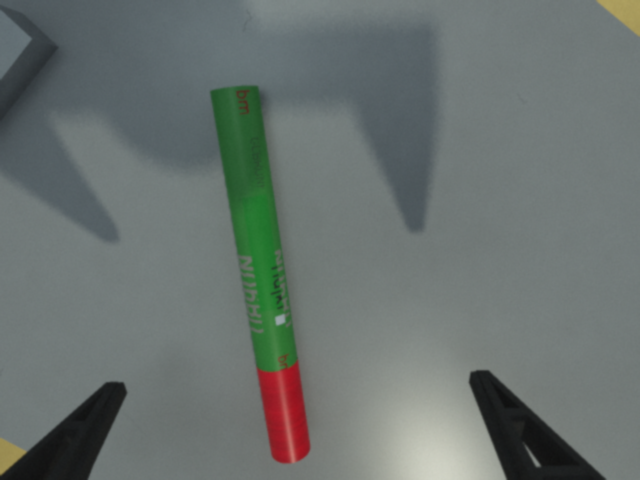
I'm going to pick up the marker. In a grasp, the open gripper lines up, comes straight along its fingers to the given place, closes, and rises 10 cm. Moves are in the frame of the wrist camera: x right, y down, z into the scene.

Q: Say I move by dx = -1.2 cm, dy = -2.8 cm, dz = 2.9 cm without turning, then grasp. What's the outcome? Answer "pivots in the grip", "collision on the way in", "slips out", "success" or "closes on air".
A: success

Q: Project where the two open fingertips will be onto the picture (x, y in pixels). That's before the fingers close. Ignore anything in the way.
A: (127, 285) and (411, 276)
